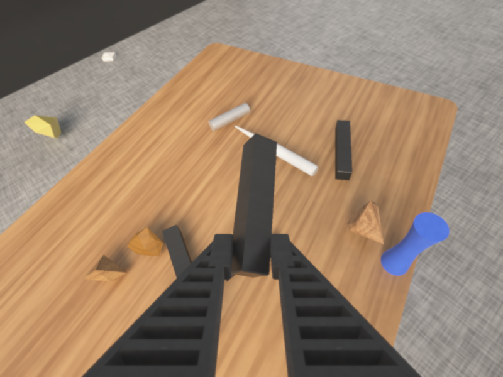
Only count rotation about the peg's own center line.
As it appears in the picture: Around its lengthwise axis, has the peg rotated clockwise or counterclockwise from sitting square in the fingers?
Clockwise
